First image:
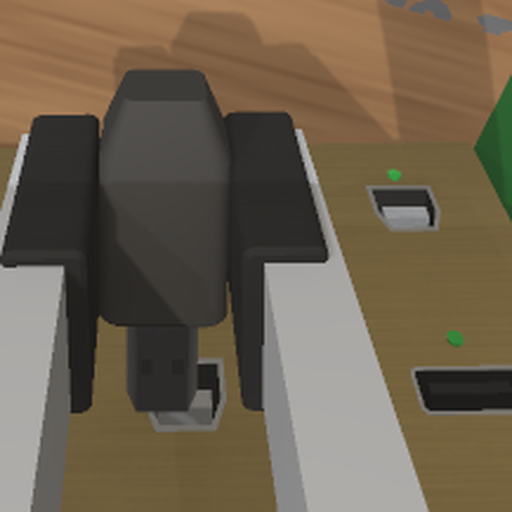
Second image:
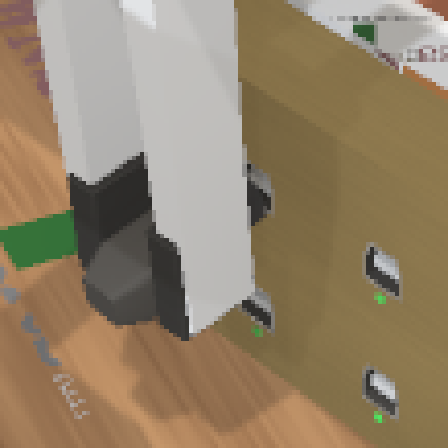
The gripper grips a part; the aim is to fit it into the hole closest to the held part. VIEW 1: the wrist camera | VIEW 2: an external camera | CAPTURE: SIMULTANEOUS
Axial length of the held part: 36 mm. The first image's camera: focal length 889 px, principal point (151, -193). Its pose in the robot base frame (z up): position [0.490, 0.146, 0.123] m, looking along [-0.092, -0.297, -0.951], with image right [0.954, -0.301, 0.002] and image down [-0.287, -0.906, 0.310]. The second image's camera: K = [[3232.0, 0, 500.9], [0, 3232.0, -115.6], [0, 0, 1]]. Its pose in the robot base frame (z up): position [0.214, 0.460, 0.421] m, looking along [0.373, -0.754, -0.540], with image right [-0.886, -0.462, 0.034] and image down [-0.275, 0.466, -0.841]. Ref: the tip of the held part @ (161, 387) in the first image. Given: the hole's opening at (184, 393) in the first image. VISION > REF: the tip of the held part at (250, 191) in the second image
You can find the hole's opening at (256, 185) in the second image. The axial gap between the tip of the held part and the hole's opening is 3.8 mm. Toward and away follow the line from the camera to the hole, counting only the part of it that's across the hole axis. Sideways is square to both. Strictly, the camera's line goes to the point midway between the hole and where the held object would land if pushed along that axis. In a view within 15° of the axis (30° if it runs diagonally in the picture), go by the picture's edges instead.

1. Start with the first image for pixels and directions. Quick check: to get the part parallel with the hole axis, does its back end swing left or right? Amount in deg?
1.3° left
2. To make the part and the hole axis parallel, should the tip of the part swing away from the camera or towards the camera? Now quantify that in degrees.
10.5° away
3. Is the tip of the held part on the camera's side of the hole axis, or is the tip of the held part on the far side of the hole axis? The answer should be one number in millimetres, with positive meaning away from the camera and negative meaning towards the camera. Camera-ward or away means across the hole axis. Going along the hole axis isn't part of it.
-2.3
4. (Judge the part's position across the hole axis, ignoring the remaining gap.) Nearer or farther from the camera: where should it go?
farther
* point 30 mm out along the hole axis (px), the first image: (183, 184)
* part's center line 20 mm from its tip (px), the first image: (163, 224)
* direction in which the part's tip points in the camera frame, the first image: [-0.01, 0.99, 0.13]
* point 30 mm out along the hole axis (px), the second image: (133, 256)
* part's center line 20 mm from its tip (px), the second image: (168, 251)
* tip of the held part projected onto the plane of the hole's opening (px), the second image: (266, 182)
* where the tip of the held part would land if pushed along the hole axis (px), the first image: (161, 412)
